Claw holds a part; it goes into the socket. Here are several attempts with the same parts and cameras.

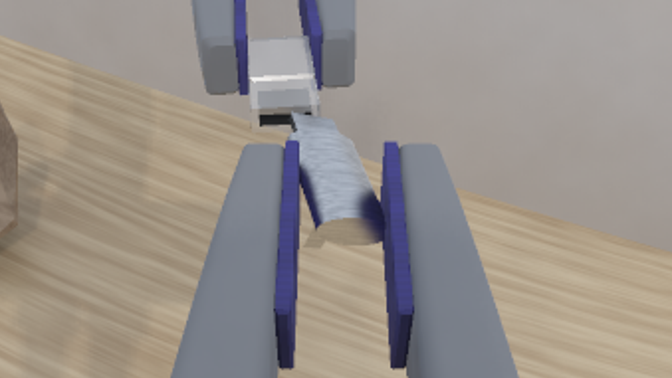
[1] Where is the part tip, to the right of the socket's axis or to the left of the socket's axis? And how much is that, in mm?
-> Right, 4.4 mm

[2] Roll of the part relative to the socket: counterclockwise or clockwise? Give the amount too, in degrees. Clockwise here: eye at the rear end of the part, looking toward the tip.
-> Clockwise, 22°

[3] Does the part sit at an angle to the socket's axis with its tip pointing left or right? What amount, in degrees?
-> Left, 8°

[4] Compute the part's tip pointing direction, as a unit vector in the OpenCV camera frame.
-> [-0.25, -0.55, 0.80]

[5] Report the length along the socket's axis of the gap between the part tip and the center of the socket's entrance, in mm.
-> 0.7 mm

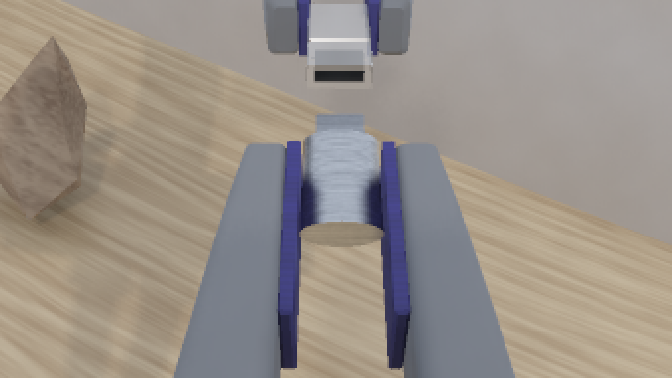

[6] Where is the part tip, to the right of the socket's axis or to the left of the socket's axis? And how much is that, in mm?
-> 0.0 mm

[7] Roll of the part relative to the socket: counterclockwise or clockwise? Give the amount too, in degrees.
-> 0°

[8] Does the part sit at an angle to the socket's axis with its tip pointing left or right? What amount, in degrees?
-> 0°

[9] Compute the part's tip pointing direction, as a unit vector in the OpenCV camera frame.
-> [0.00, -0.57, 0.82]

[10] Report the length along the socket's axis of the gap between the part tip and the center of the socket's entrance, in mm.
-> 12.0 mm

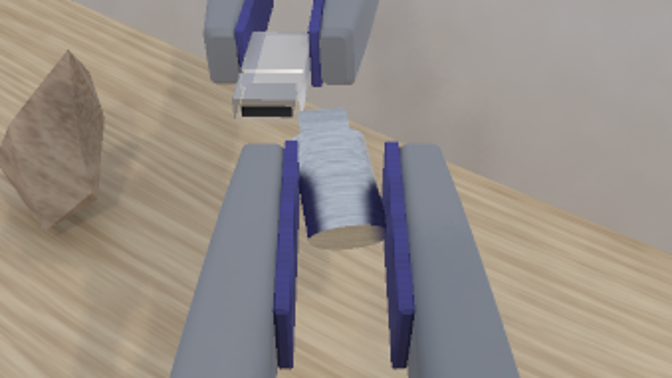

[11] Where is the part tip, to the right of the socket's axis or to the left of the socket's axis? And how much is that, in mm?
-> Right, 9.6 mm

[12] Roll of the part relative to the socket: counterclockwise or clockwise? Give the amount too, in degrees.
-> Clockwise, 6°

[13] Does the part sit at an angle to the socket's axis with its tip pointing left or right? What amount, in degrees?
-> Left, 14°

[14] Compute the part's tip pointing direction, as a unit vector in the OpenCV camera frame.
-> [-0.16, -0.63, 0.76]

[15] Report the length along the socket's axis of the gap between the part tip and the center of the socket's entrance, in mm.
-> 2.2 mm

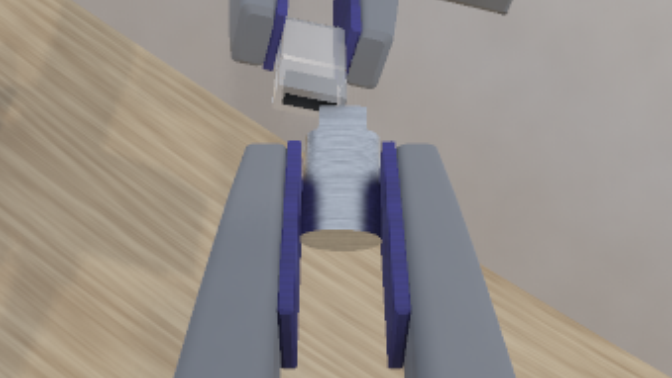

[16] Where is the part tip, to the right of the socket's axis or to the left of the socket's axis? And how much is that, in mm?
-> Right, 5.9 mm

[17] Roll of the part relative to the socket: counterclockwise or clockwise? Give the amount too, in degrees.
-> Counterclockwise, 14°

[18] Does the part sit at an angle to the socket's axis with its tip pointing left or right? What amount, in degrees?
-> Right, 1°

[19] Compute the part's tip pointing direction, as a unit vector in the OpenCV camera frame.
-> [0.03, -0.67, 0.75]

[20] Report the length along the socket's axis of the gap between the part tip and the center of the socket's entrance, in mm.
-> 0.3 mm

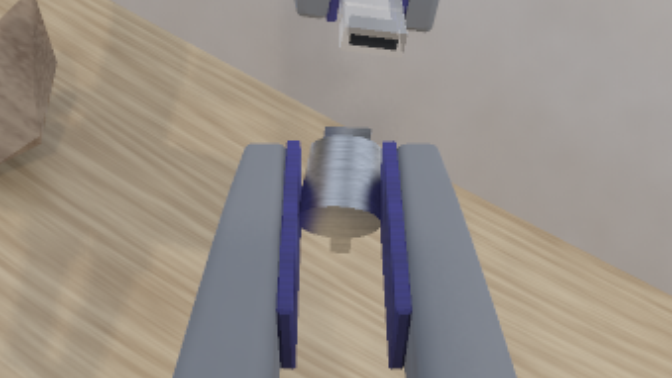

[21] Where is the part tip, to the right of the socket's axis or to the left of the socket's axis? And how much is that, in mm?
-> Left, 5.6 mm

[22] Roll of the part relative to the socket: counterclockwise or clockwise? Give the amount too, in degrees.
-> Counterclockwise, 8°

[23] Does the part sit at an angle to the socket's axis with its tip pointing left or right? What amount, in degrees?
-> Right, 3°

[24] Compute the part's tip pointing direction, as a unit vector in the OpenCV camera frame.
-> [0.08, -0.41, 0.91]

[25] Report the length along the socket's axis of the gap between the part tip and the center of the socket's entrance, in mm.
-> 18.5 mm

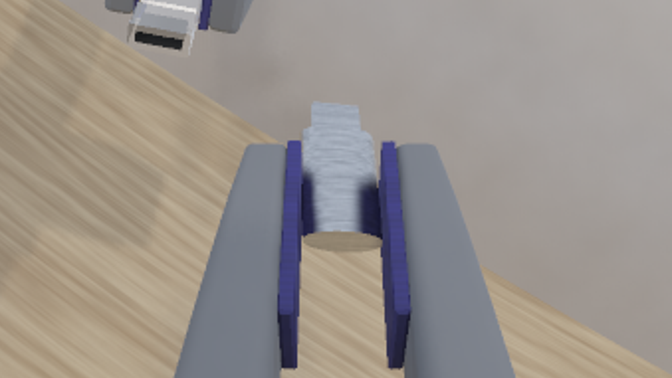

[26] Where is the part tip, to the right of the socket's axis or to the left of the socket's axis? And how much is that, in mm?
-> Right, 33.8 mm

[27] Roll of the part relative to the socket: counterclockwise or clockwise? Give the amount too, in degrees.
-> Counterclockwise, 3°

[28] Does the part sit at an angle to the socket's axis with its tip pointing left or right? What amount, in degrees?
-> Left, 4°

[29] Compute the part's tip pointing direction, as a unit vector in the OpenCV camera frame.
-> [-0.04, -0.69, 0.72]

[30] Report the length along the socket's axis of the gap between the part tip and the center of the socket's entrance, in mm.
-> 16.0 mm

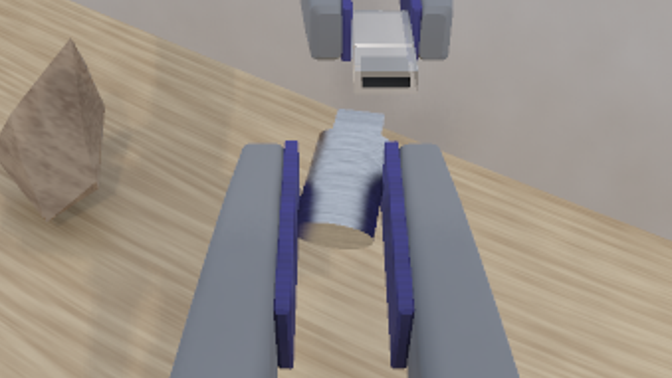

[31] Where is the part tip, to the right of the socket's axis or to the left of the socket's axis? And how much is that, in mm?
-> Left, 5.0 mm

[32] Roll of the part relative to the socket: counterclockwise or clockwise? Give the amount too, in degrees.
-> 0°

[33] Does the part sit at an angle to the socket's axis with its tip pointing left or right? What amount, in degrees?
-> Right, 11°

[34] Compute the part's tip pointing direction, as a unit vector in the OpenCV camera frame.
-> [0.19, -0.60, 0.78]

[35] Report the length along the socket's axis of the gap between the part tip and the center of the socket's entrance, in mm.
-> 13.6 mm
